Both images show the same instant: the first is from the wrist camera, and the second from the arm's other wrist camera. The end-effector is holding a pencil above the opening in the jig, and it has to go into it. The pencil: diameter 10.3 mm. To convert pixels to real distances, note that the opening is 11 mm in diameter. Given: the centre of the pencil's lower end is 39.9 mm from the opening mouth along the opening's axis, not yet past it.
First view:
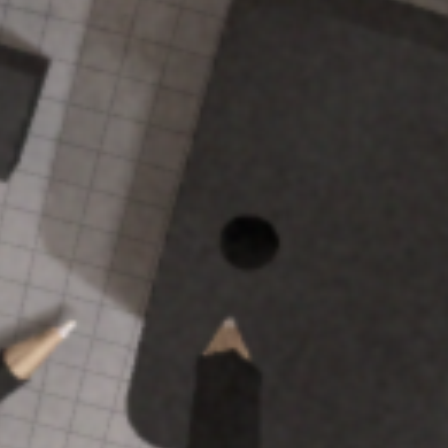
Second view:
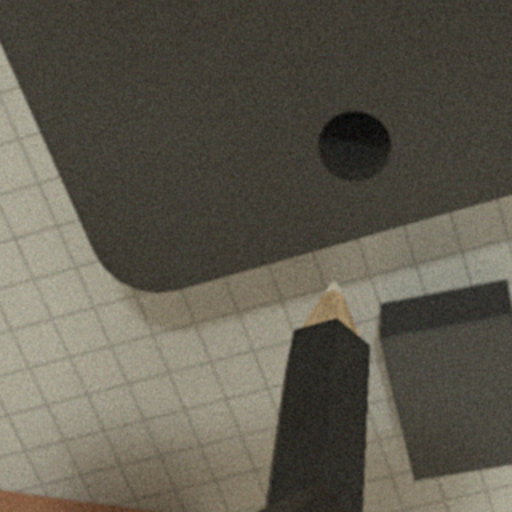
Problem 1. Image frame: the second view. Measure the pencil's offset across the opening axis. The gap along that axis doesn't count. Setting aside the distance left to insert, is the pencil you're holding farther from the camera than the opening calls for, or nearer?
Farther
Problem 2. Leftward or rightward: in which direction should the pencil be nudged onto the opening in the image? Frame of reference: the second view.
Rightward
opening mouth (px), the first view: [248, 242]
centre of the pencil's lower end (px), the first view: [229, 321]
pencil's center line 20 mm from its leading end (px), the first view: [224, 384]
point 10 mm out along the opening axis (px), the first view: [247, 263]
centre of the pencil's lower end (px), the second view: [334, 285]
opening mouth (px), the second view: [354, 146]
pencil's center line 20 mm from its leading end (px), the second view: [327, 361]
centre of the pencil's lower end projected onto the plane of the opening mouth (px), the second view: [345, 168]
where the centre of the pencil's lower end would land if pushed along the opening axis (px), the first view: [236, 227]
